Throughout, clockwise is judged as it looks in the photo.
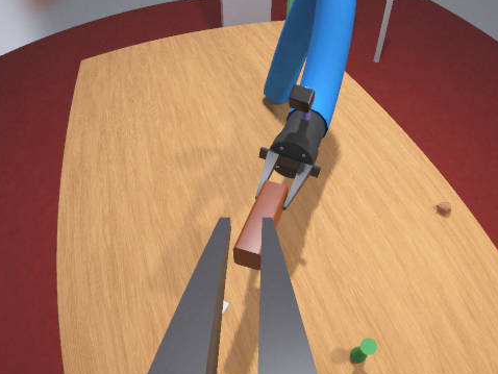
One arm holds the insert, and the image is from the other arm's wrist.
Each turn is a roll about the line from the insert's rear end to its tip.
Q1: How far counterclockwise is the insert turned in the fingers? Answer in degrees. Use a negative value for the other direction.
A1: +6
